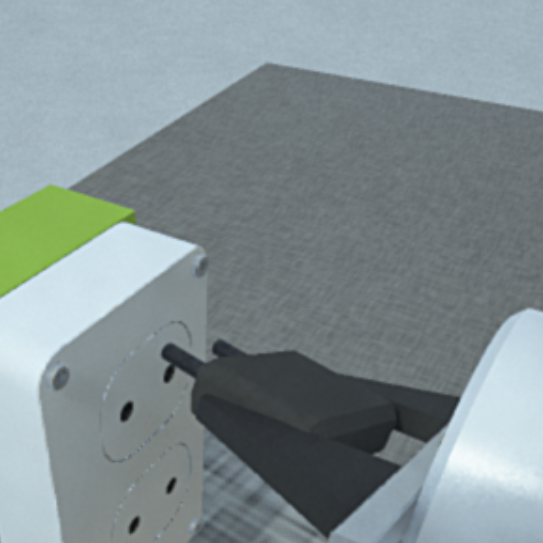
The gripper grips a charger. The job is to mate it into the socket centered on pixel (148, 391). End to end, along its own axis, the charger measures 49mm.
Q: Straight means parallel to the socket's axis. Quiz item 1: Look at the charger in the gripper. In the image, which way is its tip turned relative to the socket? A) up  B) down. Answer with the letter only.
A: A
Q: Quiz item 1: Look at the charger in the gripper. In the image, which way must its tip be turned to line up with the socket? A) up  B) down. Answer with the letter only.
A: B
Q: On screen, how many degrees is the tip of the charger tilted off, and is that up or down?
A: 8°, up
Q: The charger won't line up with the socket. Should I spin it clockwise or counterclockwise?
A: Spin it 23° counterclockwise.
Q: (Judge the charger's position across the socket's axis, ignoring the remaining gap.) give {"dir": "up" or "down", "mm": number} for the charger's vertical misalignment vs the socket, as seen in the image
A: {"dir": "up", "mm": 14.1}
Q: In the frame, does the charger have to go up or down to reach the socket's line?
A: It has to go down in the frame.
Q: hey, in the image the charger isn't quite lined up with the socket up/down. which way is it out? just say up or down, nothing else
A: up
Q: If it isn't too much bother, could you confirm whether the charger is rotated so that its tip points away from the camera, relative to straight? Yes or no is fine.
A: Yes
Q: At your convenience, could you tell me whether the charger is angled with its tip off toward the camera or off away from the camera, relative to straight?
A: Away
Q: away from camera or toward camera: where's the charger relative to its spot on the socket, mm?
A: toward camera, 7.9 mm
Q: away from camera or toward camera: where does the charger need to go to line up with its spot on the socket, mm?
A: away from camera, 7.9 mm
